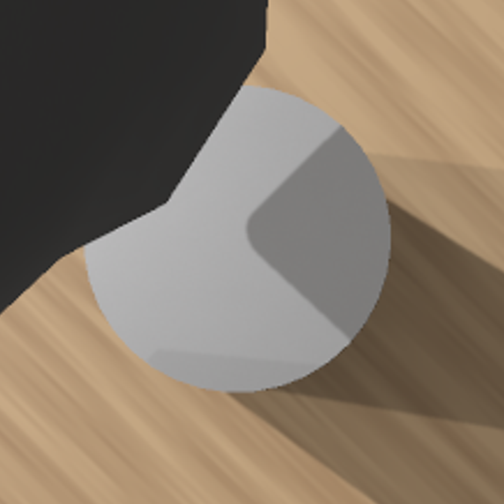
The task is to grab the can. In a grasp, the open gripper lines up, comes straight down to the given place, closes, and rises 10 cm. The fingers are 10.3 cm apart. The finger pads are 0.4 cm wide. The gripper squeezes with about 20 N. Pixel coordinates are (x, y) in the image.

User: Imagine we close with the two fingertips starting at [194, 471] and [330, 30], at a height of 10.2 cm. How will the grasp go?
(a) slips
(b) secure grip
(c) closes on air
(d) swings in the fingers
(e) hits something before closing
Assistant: b
